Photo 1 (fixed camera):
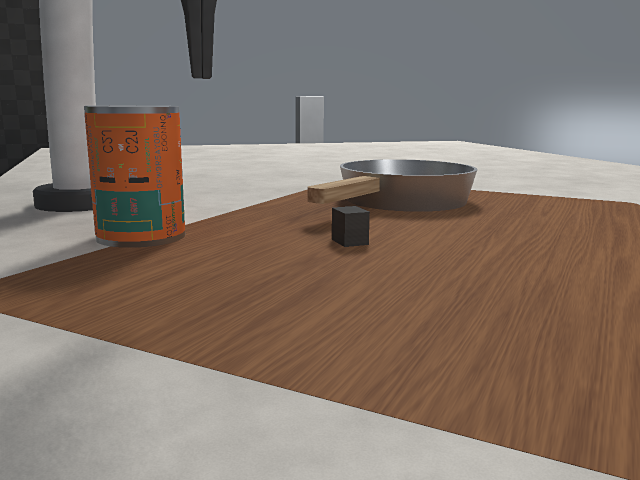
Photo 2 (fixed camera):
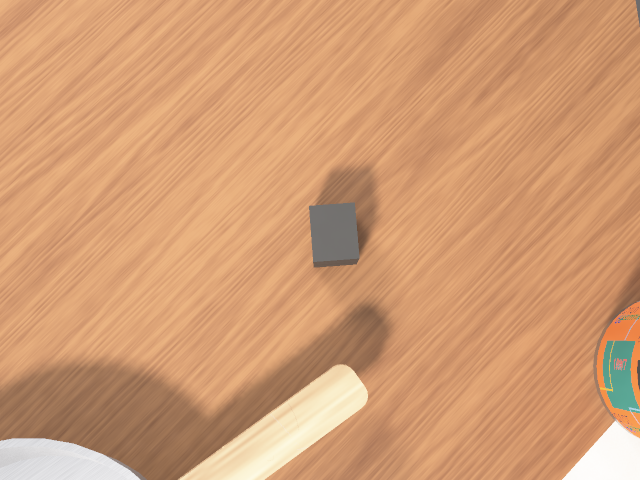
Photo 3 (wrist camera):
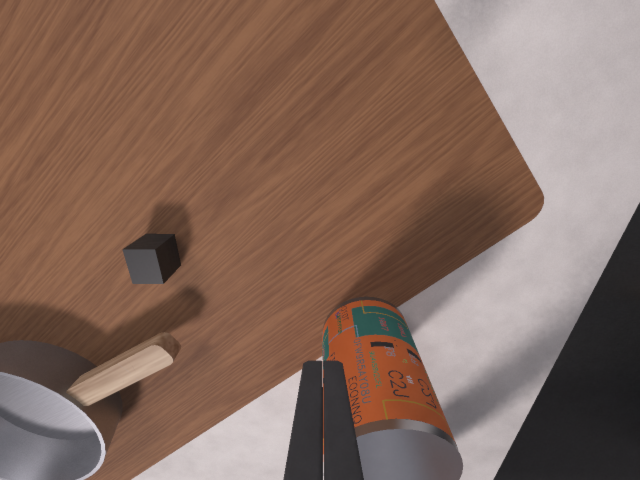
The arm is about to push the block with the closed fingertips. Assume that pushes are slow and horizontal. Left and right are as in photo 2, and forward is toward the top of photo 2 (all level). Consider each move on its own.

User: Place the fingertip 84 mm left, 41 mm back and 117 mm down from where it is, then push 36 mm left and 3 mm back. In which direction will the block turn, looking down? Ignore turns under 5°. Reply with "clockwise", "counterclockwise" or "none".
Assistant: clockwise

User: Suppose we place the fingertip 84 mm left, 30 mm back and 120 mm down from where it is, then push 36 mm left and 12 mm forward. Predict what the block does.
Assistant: It slides, and turns counterclockwise by about 45° (seen from above).

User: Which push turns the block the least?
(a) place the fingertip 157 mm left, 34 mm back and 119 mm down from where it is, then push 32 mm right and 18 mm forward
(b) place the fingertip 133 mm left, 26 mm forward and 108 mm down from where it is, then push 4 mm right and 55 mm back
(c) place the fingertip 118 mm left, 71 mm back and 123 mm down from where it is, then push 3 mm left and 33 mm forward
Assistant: (c)

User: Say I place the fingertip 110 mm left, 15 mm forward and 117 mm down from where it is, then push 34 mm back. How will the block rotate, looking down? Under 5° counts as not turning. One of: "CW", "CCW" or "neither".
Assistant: CW

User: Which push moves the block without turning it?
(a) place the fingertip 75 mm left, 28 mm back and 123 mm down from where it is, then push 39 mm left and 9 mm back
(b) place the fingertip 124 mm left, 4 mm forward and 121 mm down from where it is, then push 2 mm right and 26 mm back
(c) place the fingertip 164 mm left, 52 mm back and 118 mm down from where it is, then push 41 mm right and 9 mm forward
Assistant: (b)

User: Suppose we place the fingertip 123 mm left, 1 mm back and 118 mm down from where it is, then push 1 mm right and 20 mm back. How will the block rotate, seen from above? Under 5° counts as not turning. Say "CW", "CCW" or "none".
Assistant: none
